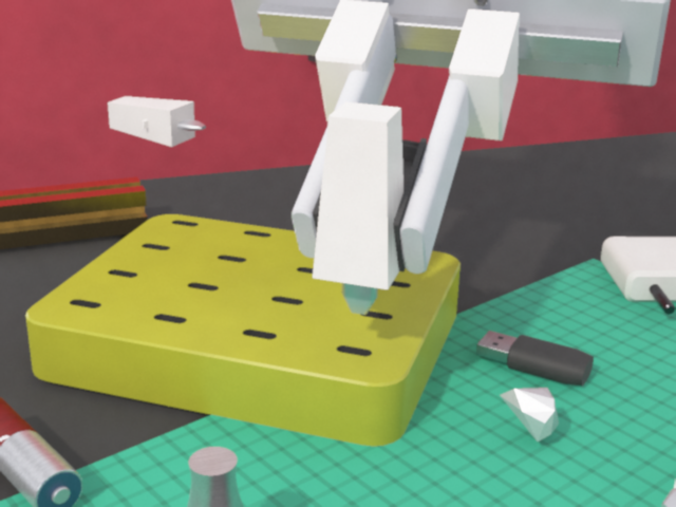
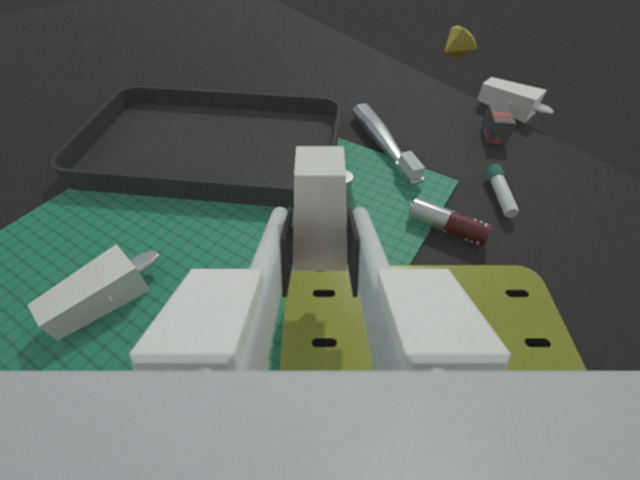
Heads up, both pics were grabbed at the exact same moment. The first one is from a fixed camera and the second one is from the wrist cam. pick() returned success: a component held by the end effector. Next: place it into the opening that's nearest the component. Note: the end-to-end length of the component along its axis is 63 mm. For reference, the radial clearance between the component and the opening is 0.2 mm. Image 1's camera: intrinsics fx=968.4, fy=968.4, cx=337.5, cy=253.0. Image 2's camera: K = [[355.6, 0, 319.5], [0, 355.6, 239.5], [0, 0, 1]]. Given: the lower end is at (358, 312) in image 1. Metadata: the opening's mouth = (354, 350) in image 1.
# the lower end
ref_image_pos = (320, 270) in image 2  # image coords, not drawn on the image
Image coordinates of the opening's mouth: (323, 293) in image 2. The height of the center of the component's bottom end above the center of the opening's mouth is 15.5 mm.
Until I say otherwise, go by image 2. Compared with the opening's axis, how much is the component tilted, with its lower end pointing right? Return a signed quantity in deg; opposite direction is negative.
0.0

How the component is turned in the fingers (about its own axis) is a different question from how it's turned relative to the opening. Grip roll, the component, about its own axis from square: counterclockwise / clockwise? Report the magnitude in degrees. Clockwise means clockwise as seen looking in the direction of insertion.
0.0°

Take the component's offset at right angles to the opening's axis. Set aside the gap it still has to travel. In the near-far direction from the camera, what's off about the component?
It's too far from the camera.

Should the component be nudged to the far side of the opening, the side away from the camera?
No
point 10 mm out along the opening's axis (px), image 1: (355, 322)
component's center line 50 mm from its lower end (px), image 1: (364, 156)
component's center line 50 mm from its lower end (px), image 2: (320, 189)
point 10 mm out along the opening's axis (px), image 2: (324, 282)
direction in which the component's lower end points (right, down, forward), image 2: [0.00, 0.65, 0.76]
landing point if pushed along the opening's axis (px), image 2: (320, 288)
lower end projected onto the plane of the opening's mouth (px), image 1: (357, 356)

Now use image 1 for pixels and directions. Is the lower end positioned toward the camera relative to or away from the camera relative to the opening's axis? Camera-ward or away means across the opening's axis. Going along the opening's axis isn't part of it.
toward

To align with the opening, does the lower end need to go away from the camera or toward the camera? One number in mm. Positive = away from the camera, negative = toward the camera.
+3
